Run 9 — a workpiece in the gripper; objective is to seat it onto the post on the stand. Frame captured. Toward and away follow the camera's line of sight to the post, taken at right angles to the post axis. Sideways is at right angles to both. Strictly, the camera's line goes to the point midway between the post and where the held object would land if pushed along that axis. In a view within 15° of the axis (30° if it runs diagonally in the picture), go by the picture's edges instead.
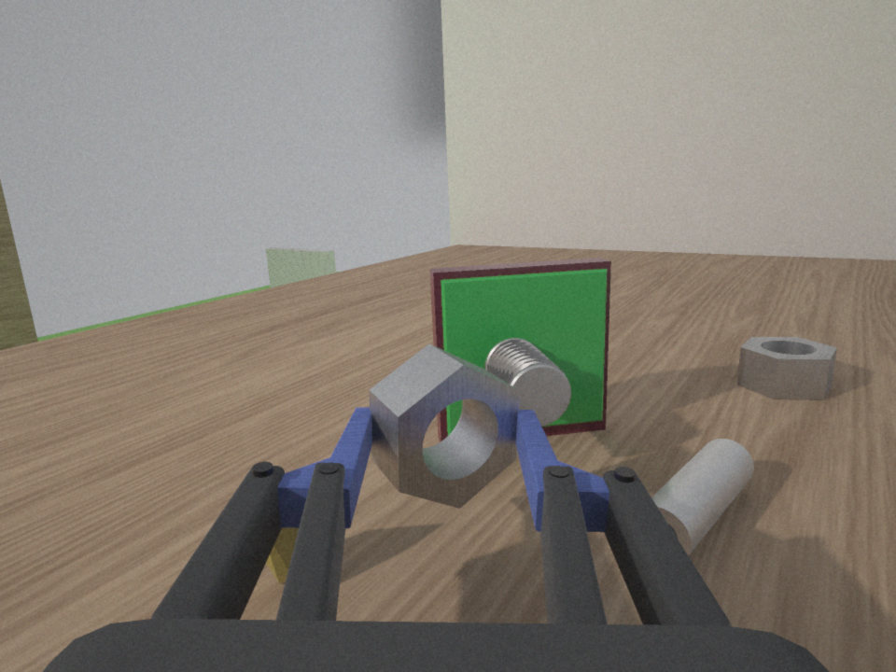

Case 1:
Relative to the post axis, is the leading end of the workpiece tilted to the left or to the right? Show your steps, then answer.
Leading end at (428, 412)
20 mm back along its center line: (460, 439)
If it were straight, that would be at (437, 439)
The difference has a component of 19.8 px to the right
At about 3.61 px/mm, that's 19.8 / 3.61 = 5.5 mm
Its back end leans asin(5.5 / 20) = 16° that way, so its leading end points to the left
Final answer: Left

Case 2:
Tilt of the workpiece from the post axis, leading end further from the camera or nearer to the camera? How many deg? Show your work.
If it were straight, the workpiece would be seen about 23° from end-on
It's seen about 36° from end-on
Its back end leans 36 - 23 = 13° further from the camera, so its leading end points nearer to the camera
Final answer: Nearer, 13°

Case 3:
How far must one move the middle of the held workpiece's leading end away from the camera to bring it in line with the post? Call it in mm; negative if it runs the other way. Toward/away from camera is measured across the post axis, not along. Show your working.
Leading end at (428, 412), post at (539, 396)
Gap along the axis ≈ 17.8 mm
Pushed straight on, it lands at (421, 391)
Its miss has a component of 64.5 px nearer to the camera
Scale that way ≈ 2.69 px/mm
Offset = 64.5 / 2.69 = 24.0 mm
Final answer: 24.0

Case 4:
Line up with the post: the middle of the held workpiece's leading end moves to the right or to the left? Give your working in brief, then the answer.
Leading end at (428, 412), post at (539, 396)
Gap along the axis ≈ 17.8 mm
Pushed straight on, it lands at (421, 391)
Its miss has a component of 99.0 px to the left
Scale that way ≈ 2.93 px/mm
Offset = 99.0 / 2.93 = 33.8 mm
Final answer: Right
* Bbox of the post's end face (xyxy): [509, 367, 569, 425]
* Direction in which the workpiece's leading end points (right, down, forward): [-0.48, -0.27, 0.83]
